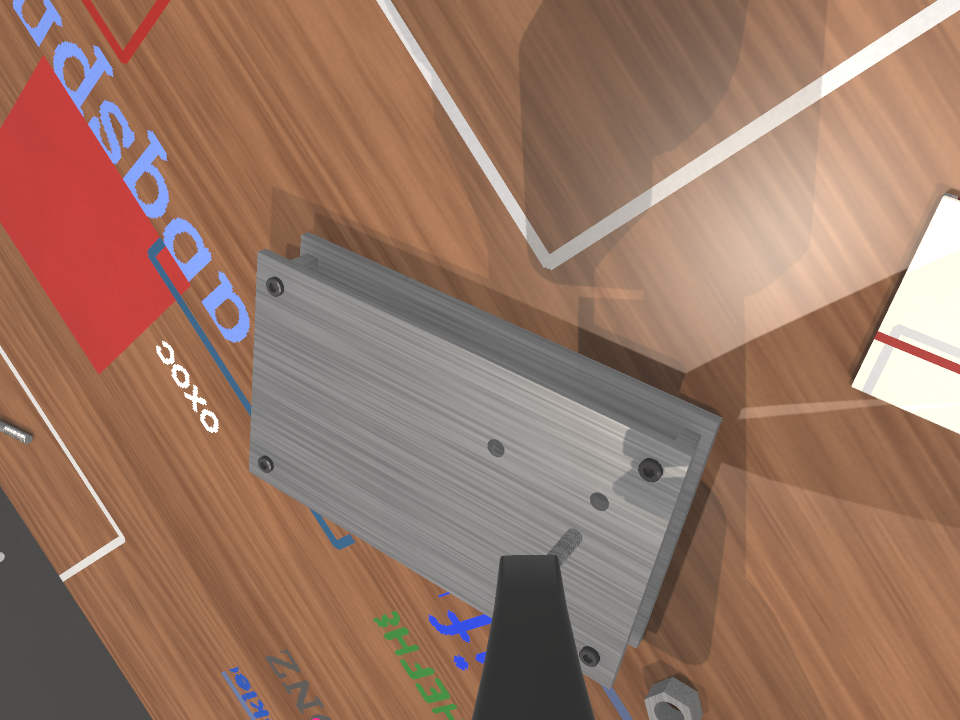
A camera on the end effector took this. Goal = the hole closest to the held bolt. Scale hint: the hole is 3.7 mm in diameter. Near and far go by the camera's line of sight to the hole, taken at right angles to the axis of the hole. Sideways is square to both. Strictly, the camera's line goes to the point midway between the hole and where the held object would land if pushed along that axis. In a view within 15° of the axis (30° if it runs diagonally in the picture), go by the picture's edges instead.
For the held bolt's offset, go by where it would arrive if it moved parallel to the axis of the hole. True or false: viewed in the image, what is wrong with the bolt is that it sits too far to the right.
True

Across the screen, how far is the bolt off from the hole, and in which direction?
0.7 mm to the right

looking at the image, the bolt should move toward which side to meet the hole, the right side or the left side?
the left side

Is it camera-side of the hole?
Yes.

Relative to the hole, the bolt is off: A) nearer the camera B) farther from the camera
A

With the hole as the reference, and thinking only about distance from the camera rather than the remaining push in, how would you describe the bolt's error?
Closer to the camera than the target
